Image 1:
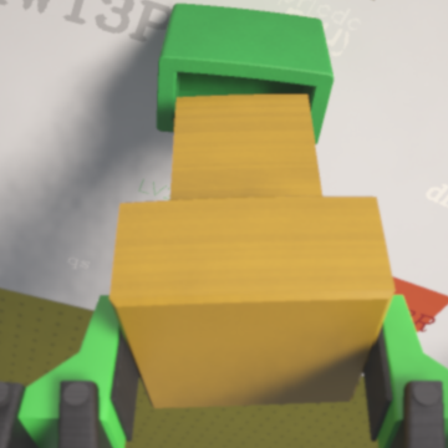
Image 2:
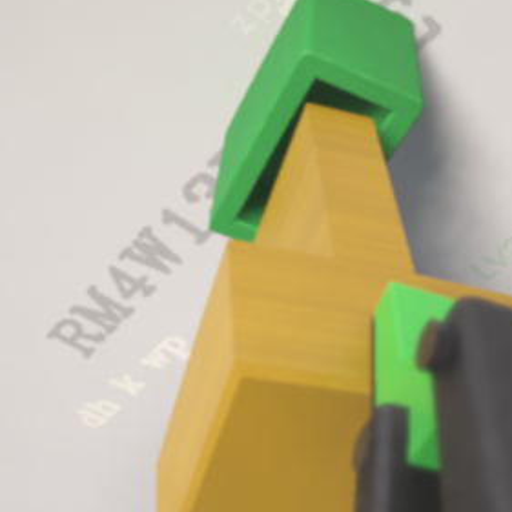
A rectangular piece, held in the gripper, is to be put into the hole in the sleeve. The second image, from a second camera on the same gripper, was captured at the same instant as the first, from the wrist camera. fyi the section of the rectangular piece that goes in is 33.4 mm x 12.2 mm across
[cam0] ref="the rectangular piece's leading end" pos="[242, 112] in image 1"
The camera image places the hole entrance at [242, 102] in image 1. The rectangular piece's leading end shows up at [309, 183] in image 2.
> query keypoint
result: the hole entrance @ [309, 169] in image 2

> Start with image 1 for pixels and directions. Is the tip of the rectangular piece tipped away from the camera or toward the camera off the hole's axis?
Toward

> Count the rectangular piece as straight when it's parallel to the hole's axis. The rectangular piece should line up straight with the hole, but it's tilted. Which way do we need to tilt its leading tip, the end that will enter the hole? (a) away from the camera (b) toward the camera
a

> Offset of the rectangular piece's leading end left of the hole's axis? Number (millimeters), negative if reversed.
-0.1

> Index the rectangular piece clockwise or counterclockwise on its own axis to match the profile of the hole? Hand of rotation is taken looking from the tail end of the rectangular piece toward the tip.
Clockwise

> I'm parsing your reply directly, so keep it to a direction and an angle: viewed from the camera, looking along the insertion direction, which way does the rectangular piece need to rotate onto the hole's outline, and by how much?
clockwise 7°

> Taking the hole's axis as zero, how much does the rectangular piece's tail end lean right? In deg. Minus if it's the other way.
+2

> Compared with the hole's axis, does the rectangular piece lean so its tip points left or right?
Left

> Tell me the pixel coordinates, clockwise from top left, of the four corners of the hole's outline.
[176, 73], [313, 87], [303, 131], [173, 119]

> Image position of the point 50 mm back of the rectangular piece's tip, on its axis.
[248, 266]

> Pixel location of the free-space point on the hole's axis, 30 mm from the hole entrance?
[240, 171]

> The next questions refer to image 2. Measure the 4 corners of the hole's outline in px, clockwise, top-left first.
[316, 81], [390, 113], [304, 246], [237, 221]

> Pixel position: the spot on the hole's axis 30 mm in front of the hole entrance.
[304, 271]

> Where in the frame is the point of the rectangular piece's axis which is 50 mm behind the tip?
[341, 382]

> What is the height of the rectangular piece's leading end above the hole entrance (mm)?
5.1 mm

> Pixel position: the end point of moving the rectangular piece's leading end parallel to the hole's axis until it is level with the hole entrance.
[310, 168]

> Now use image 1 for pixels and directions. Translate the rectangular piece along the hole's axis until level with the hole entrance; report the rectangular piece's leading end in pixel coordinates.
[242, 102]
